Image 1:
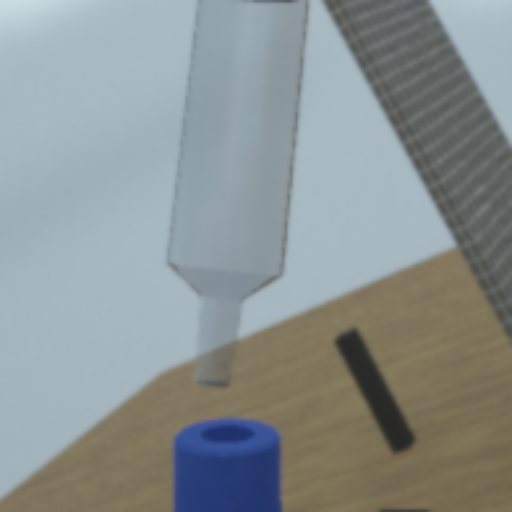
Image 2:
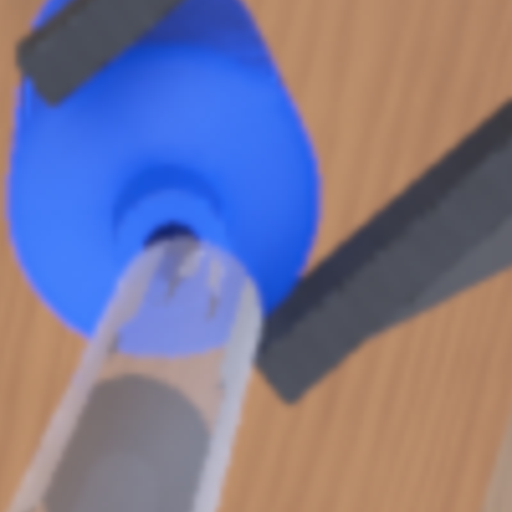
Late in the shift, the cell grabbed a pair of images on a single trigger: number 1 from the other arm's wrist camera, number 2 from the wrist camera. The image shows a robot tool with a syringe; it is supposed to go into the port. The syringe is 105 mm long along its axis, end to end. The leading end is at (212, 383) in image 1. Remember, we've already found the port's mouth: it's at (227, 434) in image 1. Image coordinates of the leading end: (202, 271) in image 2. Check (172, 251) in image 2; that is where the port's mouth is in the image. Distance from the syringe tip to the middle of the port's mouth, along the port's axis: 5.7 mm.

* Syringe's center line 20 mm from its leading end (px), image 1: (233, 191)
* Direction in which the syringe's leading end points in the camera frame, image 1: [-0.10, 0.97, -0.23]
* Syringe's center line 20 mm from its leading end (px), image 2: (175, 346)
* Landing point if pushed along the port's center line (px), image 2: (198, 252)
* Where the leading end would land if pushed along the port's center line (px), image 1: (212, 440)
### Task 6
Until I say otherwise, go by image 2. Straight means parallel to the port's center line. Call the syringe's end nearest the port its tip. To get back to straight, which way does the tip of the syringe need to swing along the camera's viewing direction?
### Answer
Toward the camera
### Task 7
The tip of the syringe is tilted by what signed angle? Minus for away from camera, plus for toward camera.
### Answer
-2°
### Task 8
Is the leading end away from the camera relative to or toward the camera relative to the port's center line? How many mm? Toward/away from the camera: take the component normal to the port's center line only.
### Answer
1 mm away
